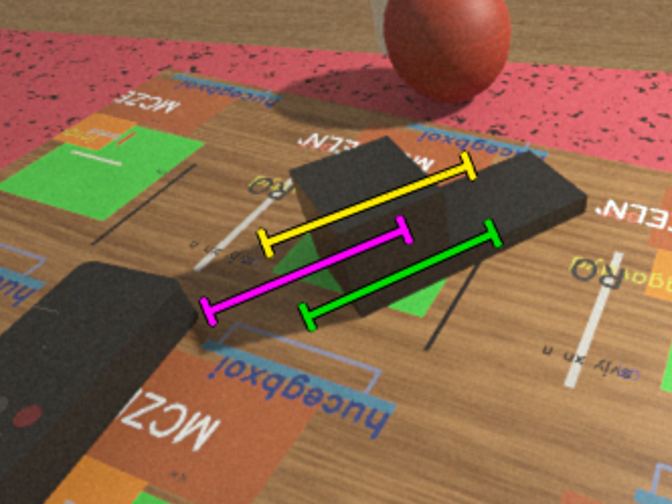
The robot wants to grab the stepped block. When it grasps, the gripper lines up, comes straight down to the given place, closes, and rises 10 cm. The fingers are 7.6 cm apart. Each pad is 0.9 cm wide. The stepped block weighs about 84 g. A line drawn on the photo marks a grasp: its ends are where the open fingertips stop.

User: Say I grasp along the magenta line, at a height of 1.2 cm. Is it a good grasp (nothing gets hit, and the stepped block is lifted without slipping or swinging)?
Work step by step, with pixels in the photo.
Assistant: Open fingertips: (208, 311) and (404, 229)
Way in: a finger hits the stepped block at (387, 161).
Answer: No.
